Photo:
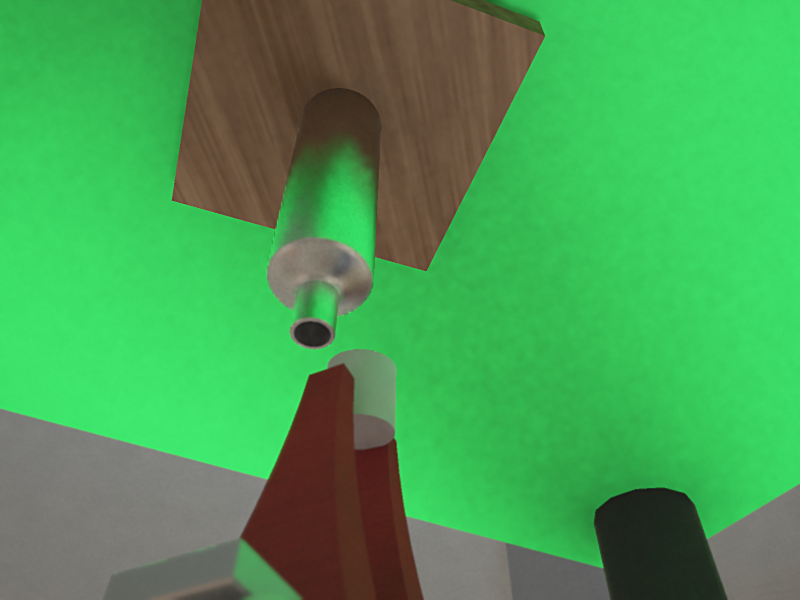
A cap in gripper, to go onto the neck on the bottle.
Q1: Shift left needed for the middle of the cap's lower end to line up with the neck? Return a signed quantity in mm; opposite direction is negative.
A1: 13.0

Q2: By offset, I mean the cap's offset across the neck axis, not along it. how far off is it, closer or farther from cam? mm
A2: farther, 4.1 mm

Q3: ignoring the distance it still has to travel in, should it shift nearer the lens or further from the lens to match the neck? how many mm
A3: nearer the lens, 4.1 mm

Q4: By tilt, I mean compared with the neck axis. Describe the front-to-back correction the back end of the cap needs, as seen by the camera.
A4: Leaning toward the camera

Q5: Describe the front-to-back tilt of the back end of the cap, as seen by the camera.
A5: Leaning away from the camera

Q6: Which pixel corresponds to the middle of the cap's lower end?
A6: (361, 368)

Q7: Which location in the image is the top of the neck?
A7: (312, 334)

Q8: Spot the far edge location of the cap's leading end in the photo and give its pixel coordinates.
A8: (359, 386)

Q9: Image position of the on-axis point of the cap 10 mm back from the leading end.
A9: (359, 403)

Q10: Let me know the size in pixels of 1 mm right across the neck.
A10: 4.0

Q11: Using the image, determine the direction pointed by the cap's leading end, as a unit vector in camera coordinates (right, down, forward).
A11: [0.01, -0.77, 0.63]

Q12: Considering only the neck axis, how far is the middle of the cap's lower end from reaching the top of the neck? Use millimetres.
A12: 6.0 mm

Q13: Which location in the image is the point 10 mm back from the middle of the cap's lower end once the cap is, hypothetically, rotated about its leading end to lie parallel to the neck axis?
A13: (359, 399)

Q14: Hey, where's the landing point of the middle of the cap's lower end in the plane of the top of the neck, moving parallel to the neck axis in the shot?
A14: (362, 350)

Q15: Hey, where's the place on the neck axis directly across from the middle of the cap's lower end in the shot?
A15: (309, 352)

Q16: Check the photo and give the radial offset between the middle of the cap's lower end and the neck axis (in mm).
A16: 13.7
